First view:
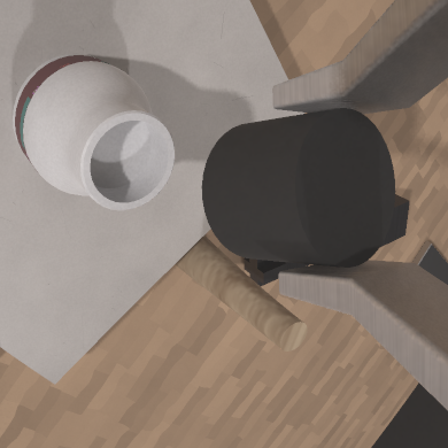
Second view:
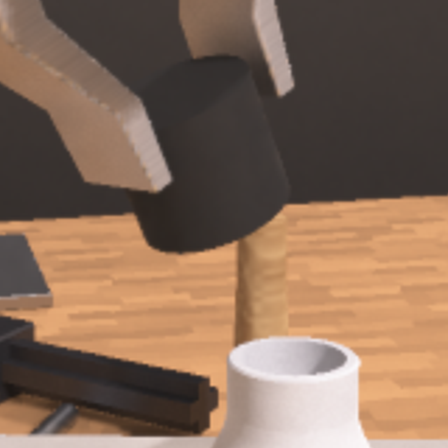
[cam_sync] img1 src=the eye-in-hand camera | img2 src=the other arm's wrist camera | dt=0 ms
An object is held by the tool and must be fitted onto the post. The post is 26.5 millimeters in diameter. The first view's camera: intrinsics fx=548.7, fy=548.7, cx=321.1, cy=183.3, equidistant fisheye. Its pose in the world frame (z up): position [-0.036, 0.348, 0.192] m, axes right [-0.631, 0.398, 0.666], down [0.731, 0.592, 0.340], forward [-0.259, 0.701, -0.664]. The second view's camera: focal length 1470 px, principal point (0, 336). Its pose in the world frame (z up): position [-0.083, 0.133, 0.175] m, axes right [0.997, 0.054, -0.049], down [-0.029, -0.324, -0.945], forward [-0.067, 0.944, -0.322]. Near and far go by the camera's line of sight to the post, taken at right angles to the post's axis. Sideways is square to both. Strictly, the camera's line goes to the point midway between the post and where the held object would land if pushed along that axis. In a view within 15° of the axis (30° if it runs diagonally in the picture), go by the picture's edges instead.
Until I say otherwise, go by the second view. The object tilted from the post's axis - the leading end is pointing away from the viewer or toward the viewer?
Away
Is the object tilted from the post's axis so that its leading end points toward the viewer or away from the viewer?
Away
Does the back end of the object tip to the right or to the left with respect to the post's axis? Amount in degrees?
Left, 18°
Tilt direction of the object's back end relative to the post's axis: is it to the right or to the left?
Left
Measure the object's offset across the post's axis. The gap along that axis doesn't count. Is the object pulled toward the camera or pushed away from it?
pushed
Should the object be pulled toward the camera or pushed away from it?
pulled
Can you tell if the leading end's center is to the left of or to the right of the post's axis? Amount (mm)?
Left, 15.6 mm
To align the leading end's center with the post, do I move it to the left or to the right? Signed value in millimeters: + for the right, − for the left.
15.6
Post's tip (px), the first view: (130, 162)
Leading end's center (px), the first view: (256, 190)
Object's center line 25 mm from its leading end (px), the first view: (339, 187)
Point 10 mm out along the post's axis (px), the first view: (146, 175)
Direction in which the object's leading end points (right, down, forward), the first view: [-0.75, 0.03, 0.66]
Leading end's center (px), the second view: (216, 212)
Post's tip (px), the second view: (292, 357)
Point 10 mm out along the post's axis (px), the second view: (293, 310)
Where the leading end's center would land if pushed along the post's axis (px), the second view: (216, 337)
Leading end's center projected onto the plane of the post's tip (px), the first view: (197, 155)
